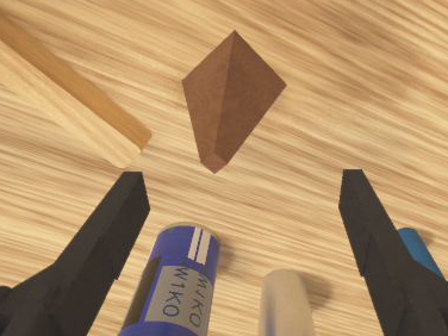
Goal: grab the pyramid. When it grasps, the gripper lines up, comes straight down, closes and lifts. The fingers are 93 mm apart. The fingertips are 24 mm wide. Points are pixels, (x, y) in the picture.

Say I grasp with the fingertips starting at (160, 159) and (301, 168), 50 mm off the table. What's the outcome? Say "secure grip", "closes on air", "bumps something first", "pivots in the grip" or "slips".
closes on air
